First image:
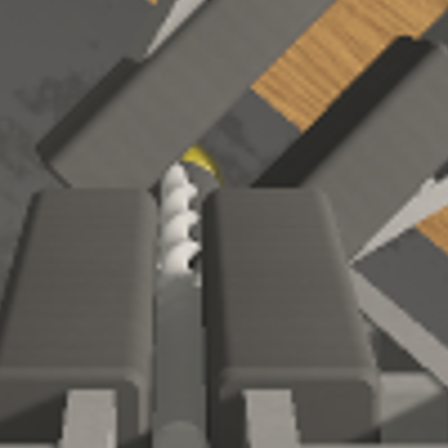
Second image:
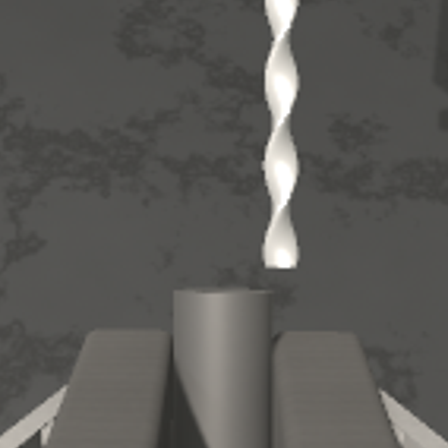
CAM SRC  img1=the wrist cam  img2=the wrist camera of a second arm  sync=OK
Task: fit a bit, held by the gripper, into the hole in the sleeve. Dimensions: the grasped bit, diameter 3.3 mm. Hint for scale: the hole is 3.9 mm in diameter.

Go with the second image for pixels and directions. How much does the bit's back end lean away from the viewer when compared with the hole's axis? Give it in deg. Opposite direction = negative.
0.0
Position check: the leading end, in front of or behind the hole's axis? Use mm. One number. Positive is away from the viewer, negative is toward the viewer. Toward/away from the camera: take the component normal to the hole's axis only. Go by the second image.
-5.5
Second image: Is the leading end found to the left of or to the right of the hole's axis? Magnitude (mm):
Right, 5.6 mm
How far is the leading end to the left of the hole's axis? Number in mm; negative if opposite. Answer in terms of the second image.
-5.6
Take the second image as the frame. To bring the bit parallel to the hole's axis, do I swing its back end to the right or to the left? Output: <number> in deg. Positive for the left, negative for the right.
0.0
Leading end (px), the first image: [179, 180]
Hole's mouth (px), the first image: [177, 254]
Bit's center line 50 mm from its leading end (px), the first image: [179, 390]
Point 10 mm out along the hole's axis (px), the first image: [177, 289]
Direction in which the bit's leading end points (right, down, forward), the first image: [0.01, -0.15, 0.99]
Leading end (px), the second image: [280, 266]
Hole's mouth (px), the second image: [223, 290]
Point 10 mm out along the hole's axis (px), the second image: [224, 191]
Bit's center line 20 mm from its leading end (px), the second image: [281, 60]
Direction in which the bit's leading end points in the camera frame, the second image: [-0.01, 1.00, -0.07]
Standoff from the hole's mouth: 2.6 mm
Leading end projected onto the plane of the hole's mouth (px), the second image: [280, 293]
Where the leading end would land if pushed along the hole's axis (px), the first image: [178, 173]
